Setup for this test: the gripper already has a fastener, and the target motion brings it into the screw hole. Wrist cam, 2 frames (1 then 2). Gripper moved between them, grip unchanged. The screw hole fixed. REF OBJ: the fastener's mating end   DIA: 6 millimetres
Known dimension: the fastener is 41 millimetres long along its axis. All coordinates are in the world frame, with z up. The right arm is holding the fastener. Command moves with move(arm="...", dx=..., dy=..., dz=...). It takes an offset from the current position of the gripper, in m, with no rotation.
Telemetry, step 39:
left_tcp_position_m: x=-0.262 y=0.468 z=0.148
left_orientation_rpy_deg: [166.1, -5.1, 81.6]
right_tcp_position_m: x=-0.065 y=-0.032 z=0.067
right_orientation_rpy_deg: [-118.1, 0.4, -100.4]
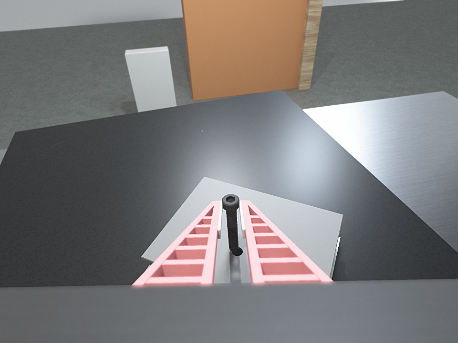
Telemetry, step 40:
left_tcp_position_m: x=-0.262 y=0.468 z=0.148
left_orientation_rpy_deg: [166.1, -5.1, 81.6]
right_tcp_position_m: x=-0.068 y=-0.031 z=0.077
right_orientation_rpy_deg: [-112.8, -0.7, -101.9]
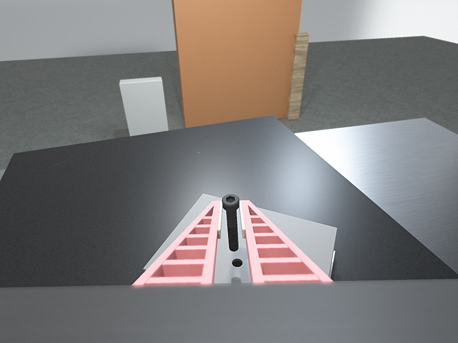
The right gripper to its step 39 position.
move(arm="right", dx=0.003, dy=-0.001, dz=-0.010)
